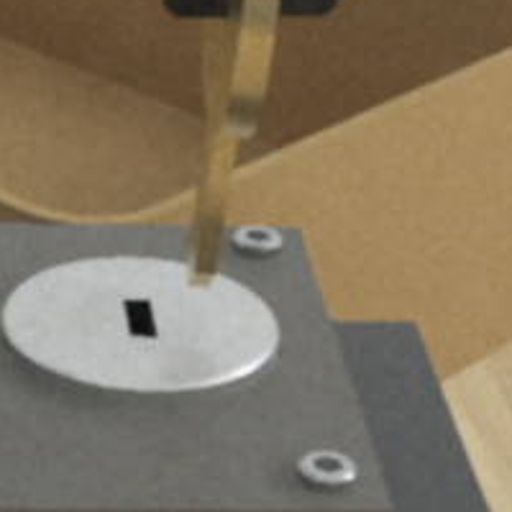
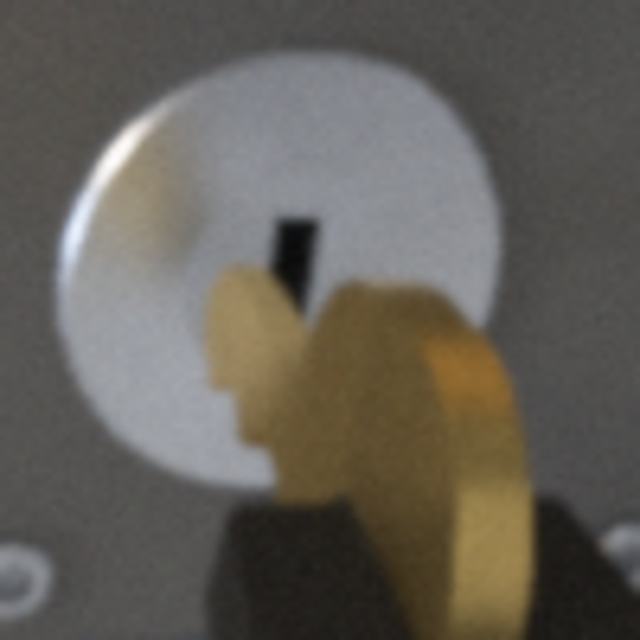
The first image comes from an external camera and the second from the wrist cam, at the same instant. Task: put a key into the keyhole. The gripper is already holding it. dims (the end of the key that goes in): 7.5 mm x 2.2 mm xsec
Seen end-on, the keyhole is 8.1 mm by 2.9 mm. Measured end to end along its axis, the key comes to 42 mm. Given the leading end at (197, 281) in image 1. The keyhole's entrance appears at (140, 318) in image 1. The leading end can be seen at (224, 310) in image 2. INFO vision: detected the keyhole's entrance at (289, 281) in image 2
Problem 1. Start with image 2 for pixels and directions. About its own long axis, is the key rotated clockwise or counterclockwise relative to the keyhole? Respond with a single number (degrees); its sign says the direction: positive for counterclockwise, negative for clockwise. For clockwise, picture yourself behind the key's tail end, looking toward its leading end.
-1
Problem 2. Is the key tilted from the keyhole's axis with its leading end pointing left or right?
right
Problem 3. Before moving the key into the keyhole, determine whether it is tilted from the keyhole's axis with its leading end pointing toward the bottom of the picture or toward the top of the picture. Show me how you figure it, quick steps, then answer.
Leading end at (224, 310)
30 mm back along its center line: (380, 562)
If it were straight, that would be at (405, 595)
The difference has a component of 33.1 px toward the top of the picture
At about 20.12 px/mm, that's 33.1 / 20.12 = 1.6 mm
Its tail end leans asin(1.6 / 30) = 3° that way, so its leading end points toward the bottom of the picture
=> down
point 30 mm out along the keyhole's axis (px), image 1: (160, 43)
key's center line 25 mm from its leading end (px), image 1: (232, 57)
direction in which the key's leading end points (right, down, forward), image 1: [-0.11, 0.86, 0.50]
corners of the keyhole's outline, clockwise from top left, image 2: (275, 217), (320, 217), (302, 344), (258, 344)
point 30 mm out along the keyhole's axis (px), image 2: (478, 544)
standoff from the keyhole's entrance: 4.5 mm
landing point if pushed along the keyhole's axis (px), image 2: (202, 278)
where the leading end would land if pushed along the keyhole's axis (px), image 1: (194, 320)
